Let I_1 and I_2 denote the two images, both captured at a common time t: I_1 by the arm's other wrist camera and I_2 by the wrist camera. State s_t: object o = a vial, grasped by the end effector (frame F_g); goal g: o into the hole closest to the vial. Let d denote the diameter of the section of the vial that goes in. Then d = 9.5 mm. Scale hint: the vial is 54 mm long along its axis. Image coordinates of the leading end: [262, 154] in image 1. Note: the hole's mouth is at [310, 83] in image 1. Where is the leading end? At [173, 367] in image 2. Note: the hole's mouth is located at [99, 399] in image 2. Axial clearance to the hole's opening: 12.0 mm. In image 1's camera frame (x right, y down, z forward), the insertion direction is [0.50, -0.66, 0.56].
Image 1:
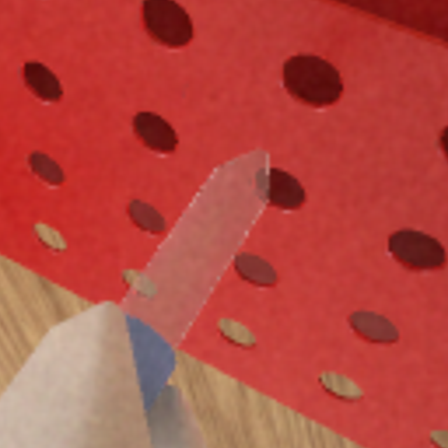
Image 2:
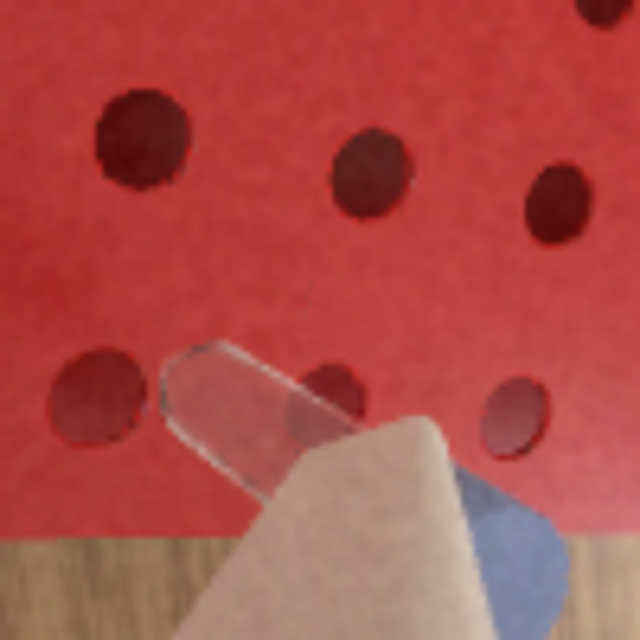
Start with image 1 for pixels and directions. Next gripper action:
Move the vial 7 mm toward the viewer. Then slide it straight in.
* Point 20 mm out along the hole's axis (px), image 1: [258, 161]
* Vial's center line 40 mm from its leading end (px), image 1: [136, 343]
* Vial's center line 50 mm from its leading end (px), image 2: [462, 570]
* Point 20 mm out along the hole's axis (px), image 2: [176, 463]
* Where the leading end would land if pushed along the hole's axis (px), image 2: [127, 335]
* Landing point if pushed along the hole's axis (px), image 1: [291, 109]
